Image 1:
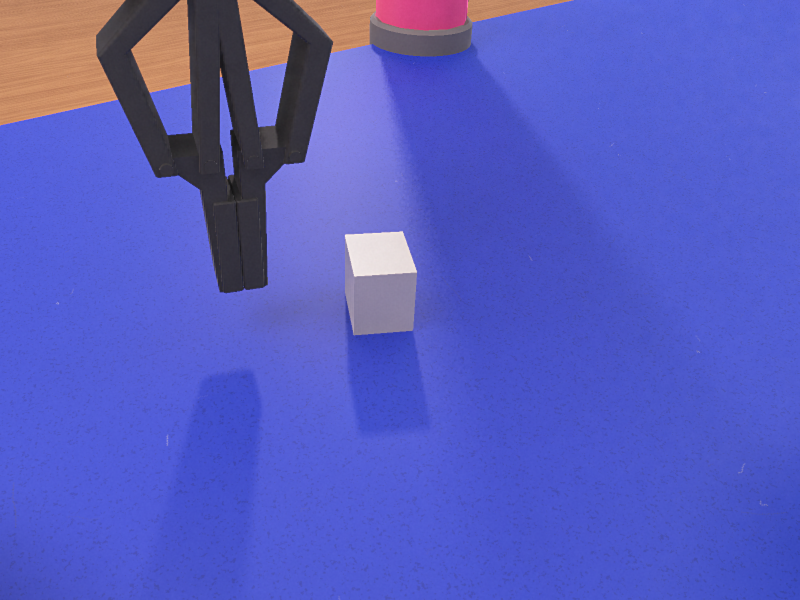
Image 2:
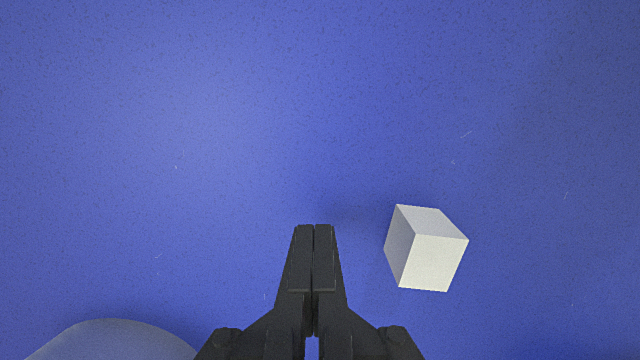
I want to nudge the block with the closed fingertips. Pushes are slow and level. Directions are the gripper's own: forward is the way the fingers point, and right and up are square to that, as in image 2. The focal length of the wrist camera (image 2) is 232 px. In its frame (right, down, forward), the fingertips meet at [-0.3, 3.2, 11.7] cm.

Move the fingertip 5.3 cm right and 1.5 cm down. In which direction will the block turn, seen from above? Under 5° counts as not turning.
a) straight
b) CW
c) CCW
c

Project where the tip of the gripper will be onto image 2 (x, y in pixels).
[415, 265]

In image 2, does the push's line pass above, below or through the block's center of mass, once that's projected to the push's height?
Below it
